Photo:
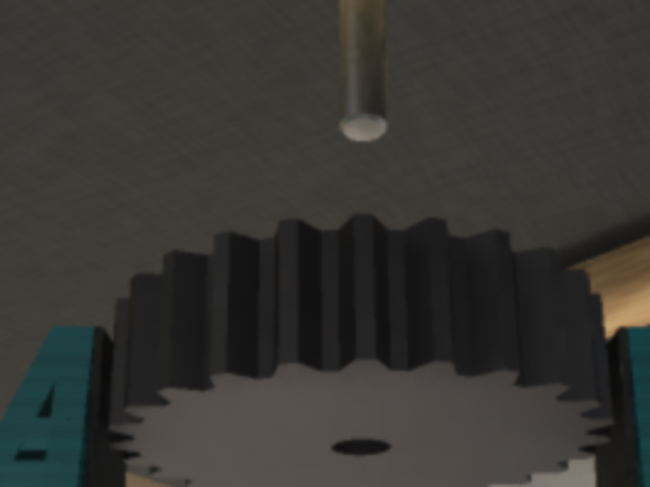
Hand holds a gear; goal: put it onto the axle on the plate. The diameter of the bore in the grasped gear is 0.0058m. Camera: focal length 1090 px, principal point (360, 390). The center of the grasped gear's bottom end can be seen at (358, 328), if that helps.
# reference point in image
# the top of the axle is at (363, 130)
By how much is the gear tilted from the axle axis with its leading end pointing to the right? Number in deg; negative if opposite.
-1
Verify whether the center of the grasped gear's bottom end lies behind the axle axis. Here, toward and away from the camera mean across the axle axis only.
yes
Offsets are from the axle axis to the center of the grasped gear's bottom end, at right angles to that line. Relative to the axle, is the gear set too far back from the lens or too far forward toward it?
Too far back from the lens, 0.7 mm.
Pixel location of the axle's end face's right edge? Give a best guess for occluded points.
(383, 130)
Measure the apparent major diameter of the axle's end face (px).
40 px
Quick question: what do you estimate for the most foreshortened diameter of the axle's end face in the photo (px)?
22 px
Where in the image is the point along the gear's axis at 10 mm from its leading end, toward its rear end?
(360, 424)
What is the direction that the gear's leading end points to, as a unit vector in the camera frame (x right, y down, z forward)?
[-0.02, -0.94, 0.33]
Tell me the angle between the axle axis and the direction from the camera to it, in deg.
57 deg
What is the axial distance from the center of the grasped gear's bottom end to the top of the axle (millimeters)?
22.5 mm
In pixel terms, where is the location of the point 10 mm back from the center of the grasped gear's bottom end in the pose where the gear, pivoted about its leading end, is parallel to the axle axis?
(359, 424)
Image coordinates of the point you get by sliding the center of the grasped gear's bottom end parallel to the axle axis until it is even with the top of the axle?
(358, 134)
